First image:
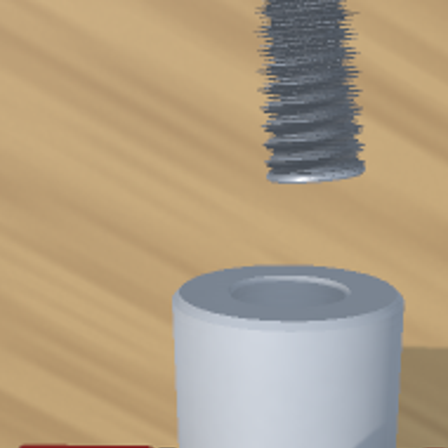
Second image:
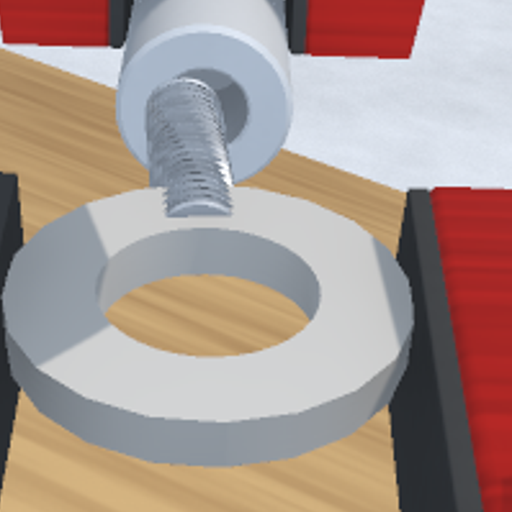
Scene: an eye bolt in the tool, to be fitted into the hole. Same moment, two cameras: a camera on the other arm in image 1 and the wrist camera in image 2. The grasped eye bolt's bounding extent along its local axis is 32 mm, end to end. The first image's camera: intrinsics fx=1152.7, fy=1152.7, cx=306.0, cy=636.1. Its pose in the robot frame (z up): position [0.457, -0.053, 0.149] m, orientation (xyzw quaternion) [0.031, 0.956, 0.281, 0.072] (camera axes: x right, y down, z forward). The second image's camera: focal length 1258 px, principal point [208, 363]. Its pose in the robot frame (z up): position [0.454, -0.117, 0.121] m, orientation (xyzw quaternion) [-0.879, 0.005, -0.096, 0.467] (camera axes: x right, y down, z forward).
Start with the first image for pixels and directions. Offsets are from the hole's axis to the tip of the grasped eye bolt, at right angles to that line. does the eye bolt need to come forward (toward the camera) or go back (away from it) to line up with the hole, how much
back, 2.8 mm
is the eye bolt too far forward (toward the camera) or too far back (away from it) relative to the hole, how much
too far forward, 2.8 mm
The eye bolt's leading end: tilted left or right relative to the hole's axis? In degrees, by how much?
right, 5°
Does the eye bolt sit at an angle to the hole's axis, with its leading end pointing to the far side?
no
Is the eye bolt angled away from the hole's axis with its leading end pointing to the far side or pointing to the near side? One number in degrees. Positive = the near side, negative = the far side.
3
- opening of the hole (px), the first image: [288, 290]
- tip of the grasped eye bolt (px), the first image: [316, 176]
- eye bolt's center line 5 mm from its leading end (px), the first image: [308, 61]
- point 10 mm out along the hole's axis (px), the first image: [289, 84]
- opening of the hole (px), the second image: [203, 112]
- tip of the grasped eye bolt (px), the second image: [182, 110]
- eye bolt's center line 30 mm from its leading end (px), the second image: [219, 413]
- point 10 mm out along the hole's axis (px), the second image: [200, 178]
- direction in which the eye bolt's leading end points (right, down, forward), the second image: [-0.07, -0.62, 0.78]
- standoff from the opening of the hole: 6.2 mm
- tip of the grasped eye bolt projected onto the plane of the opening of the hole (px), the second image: [186, 73]
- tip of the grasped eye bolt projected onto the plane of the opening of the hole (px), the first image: [313, 305]
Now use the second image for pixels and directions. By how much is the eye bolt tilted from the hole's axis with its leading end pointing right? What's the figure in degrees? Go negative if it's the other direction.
-5
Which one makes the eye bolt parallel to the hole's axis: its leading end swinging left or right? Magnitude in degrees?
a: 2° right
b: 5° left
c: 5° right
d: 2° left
c
